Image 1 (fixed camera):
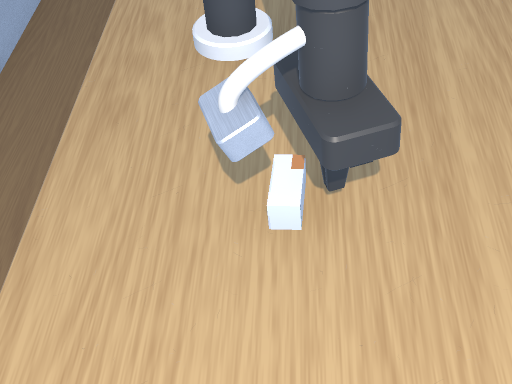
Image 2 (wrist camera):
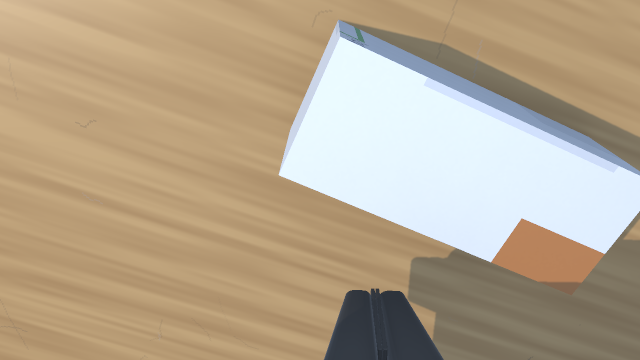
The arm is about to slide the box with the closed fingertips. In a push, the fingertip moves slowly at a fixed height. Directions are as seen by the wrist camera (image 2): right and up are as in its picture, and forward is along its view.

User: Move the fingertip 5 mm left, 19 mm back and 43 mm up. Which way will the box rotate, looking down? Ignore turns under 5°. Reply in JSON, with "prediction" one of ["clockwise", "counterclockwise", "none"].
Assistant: {"prediction": "clockwise"}

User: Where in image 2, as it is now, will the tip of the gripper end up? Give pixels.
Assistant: (359, 108)

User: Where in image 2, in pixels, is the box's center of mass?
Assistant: (451, 153)

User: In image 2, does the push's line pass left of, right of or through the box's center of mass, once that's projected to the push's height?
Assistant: Left of it
